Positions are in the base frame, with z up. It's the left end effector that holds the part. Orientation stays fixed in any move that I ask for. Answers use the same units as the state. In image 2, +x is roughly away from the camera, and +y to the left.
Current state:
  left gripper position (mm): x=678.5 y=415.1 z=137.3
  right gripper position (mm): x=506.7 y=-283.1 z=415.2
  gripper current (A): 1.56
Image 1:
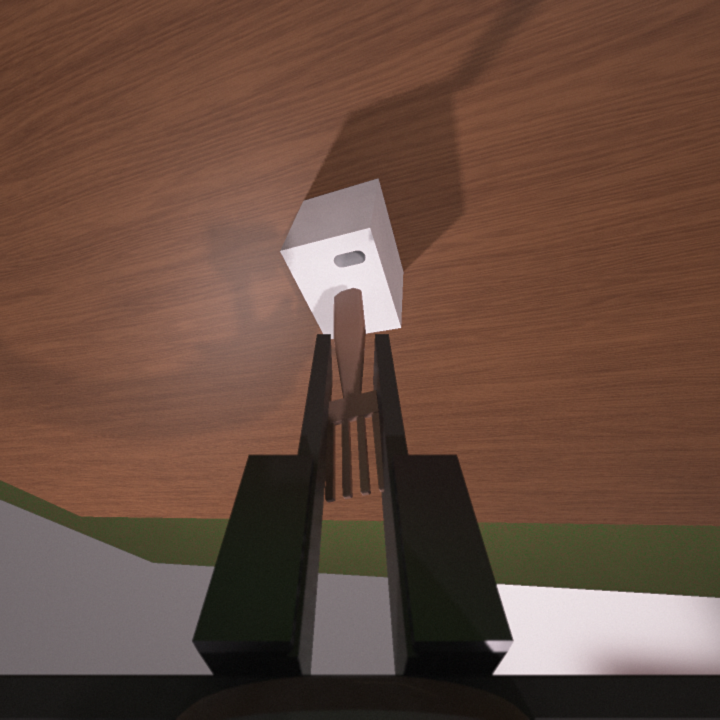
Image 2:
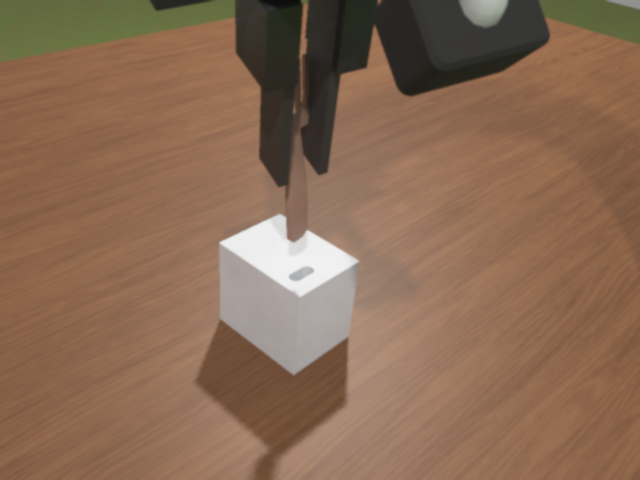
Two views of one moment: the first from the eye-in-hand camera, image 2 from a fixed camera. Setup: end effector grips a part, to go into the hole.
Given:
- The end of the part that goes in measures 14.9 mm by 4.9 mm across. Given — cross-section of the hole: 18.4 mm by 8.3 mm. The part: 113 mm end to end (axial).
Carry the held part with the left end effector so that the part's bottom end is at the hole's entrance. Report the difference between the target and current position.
x=-4.1 y=-3.4 z=-22.7
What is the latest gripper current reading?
1.56 A
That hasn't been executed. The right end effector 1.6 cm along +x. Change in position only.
x=16.0 y=0.0 z=0.0
